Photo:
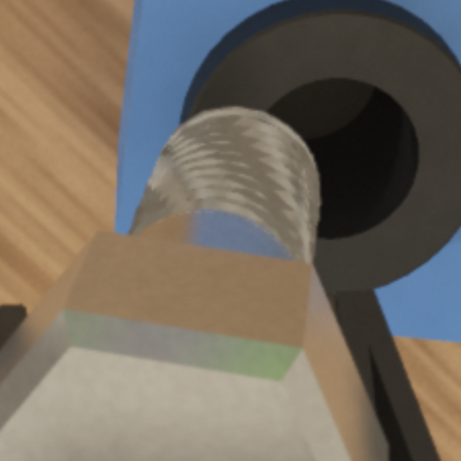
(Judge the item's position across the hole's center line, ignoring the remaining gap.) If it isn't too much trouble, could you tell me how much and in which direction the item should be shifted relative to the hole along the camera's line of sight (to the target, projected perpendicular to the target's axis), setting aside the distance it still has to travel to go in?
3.9 mm away from the camera
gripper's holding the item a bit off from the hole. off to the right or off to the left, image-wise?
to the left
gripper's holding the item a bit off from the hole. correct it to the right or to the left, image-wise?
to the right
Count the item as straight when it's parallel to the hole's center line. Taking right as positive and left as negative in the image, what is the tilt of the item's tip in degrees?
8°
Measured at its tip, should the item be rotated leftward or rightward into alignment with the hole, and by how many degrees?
Leftward, 8°
